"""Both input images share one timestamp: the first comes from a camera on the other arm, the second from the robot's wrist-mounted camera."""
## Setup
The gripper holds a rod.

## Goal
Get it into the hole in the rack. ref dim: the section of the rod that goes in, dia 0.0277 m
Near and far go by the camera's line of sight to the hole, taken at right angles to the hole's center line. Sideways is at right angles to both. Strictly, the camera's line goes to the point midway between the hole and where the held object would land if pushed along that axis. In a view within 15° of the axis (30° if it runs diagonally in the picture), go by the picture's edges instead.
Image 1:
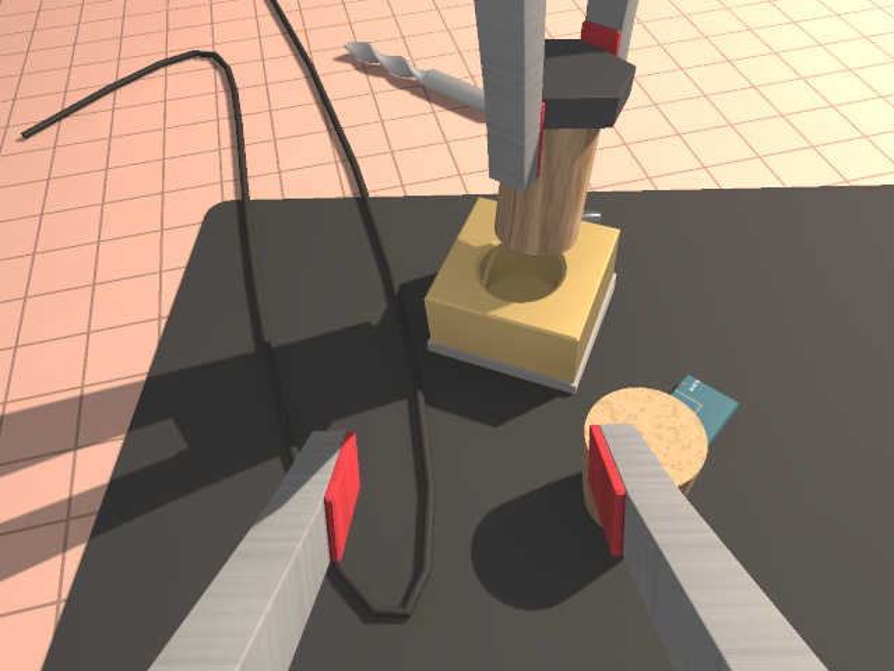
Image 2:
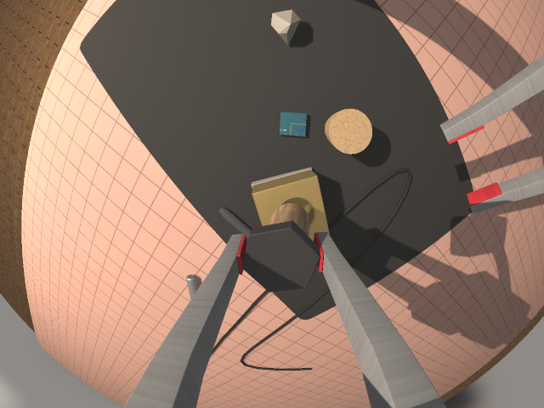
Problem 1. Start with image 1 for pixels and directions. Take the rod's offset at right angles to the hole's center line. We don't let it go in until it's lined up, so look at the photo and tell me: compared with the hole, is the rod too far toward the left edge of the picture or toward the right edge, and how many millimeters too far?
Toward the right edge, 4.6 mm
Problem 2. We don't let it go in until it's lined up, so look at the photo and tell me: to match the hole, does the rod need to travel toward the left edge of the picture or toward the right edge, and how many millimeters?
Toward the left edge, 4.6 mm
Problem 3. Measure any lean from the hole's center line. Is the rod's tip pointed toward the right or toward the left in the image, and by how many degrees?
Toward the left, 7°
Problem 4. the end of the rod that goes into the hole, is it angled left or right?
left
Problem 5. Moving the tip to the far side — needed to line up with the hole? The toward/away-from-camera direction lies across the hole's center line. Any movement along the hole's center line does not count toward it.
no
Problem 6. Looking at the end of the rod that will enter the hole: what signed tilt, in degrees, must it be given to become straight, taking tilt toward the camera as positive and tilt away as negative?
-11°
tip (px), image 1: (534, 235)
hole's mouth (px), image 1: (520, 267)
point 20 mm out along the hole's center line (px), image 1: (520, 226)
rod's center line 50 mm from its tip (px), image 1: (558, 93)
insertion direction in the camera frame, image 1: [0.08, 0.58, 0.81]
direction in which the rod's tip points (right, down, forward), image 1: [-0.05, 0.72, 0.69]
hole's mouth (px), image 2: (296, 216)
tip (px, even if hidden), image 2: (291, 220)
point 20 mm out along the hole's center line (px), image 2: (300, 226)
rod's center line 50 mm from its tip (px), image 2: (281, 255)
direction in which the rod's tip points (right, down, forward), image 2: [0.18, -0.32, 0.93]
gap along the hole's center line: 11.4 mm
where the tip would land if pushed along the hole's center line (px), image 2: (289, 214)
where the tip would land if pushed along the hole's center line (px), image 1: (534, 258)
